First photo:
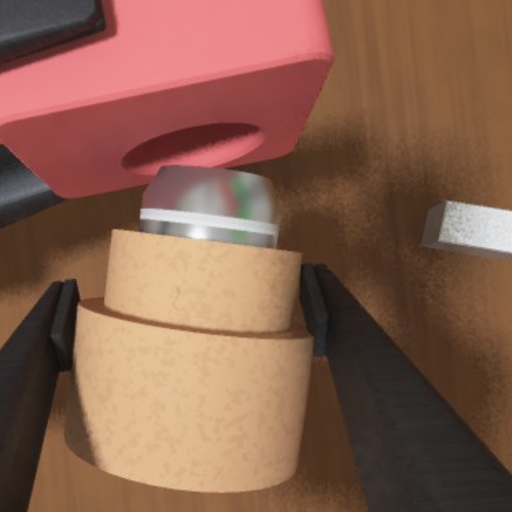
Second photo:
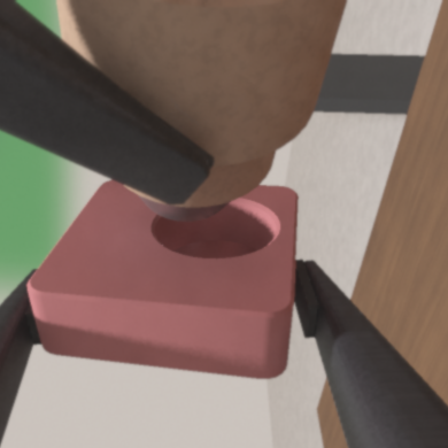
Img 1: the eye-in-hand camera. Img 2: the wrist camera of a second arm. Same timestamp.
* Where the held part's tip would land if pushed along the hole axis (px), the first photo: x=208, y=136
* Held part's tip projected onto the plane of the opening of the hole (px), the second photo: x=185, y=216
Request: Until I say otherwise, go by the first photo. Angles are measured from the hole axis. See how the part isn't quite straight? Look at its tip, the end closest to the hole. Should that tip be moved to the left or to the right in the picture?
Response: Left
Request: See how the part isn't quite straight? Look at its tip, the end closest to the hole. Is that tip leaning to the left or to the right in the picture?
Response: Right
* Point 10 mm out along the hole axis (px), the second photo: x=214, y=183
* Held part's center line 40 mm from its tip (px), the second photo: x=198, y=13
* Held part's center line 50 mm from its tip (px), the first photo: x=182, y=430
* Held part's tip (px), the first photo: x=215, y=174
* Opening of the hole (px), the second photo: x=214, y=224
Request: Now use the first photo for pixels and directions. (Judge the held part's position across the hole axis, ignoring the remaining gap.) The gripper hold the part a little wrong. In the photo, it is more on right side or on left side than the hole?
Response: Right side
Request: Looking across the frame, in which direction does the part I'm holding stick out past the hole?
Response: To the right.
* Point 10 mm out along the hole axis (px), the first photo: x=202, y=199
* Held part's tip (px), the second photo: x=184, y=187
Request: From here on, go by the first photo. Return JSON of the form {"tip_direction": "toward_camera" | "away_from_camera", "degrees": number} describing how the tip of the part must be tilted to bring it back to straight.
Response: {"tip_direction": "away_from_camera", "degrees": 8}
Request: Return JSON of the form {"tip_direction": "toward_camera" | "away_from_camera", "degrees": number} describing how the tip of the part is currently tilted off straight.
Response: {"tip_direction": "toward_camera", "degrees": 8}
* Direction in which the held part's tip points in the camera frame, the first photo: [0.12, -0.99, -0.11]
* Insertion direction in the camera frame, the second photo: [0.05, 0.82, 0.57]
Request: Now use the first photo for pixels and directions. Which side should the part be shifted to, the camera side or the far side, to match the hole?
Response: The far side, 7 mm.
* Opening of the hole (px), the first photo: x=193, y=151
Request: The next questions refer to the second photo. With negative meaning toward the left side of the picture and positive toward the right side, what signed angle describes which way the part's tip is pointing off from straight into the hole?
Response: -5°
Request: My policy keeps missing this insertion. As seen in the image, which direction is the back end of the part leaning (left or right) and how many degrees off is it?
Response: Right, 5 degrees
